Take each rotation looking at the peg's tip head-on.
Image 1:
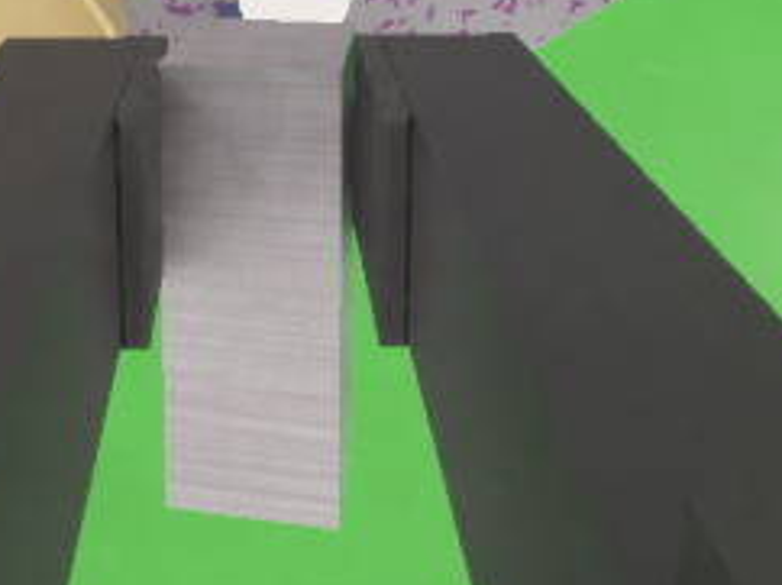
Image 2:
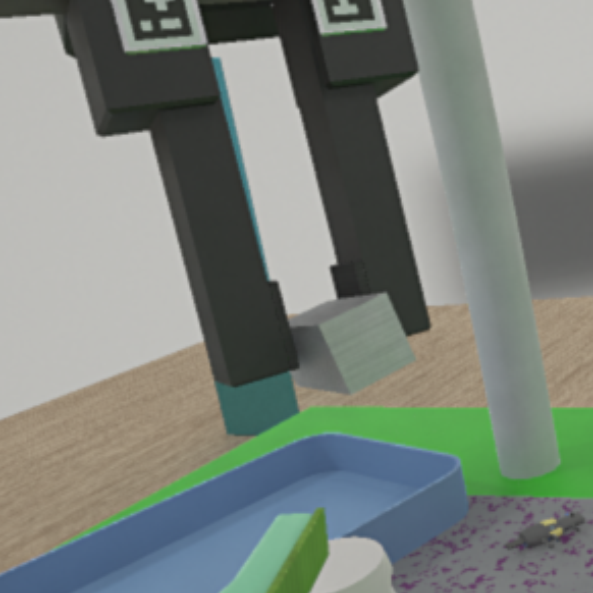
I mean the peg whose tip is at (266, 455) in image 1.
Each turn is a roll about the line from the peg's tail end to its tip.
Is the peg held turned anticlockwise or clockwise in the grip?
Anticlockwise

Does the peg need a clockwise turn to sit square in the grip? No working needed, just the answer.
Yes
